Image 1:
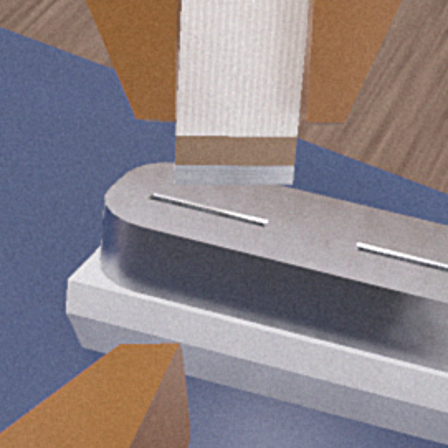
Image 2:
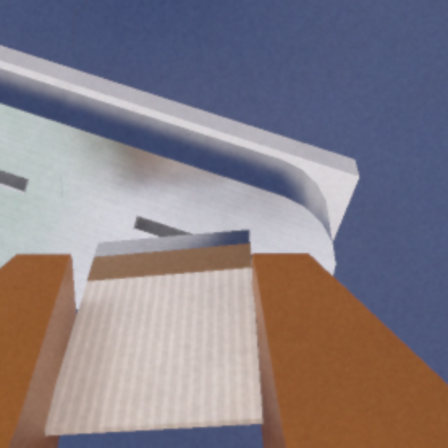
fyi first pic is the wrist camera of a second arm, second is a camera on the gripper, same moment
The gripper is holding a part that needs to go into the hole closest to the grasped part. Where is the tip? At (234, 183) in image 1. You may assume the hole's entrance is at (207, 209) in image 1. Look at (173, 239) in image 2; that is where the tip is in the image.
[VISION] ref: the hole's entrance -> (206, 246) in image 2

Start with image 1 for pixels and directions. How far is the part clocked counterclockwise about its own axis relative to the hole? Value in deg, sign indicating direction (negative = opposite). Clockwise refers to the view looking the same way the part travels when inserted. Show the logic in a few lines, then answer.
Across its tip, its midline runs from (174, 183) to (292, 183)
Matched to the hole, that would run from (177, 173) to (291, 193)
So it's rolled about 24° counterclockwise
Final answer: 24

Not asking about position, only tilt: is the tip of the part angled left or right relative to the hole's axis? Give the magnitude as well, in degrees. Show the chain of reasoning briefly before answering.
Tip at (234, 183)
30 mm back along its center line: (244, 32)
If it were straight, that would be at (256, 34)
The difference has a component of 11.6 px left
At about 5.57 px/mm, that's 11.6 / 5.57 = 2.1 mm
Its rear end leans asin(2.1 / 30) = 4° that way, so its tip points right
Final answer: Right, 4 degrees

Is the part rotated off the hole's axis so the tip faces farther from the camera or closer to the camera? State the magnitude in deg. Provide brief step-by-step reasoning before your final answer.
Tip at (234, 183)
30 mm back along its center line: (244, 32)
If it were straight, that would be at (256, 34)
The difference has a component of 0.7 px farther from the camera
At about 1.42 px/mm, that's 0.7 / 1.42 = 0.5 mm
Its rear end leans asin(0.5 / 30) = 1° that way, so its tip points closer to the camera
Final answer: Closer, 1 degree

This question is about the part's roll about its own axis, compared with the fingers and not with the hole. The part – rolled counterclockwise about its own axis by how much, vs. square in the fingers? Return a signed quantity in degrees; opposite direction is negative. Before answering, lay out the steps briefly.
Across its tip, its midline runs from (174, 183) to (292, 183)
Square in the fingers, that would run from (174, 181) to (293, 186)
So it's rolled about 7° counterclockwise
Final answer: 7

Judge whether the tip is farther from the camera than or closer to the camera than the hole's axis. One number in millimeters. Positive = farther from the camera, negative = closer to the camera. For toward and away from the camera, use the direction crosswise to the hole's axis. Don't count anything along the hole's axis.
-6.2

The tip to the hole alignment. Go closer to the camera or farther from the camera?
Farther
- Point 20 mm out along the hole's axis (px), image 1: (220, 118)
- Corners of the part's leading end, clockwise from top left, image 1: (173, 182), (291, 182), (292, 184), (174, 185)
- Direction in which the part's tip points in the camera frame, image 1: [-0.11, 0.93, 0.34]
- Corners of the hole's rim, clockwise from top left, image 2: (138, 217), (280, 264), (275, 276), (134, 229)
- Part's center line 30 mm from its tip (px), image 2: (156, 378)
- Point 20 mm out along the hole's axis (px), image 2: (193, 320)
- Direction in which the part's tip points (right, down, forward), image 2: [0.09, -0.29, 0.95]
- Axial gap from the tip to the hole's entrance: 9.5 mm
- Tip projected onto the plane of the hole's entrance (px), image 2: (181, 209)
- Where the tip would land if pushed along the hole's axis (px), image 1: (227, 227)
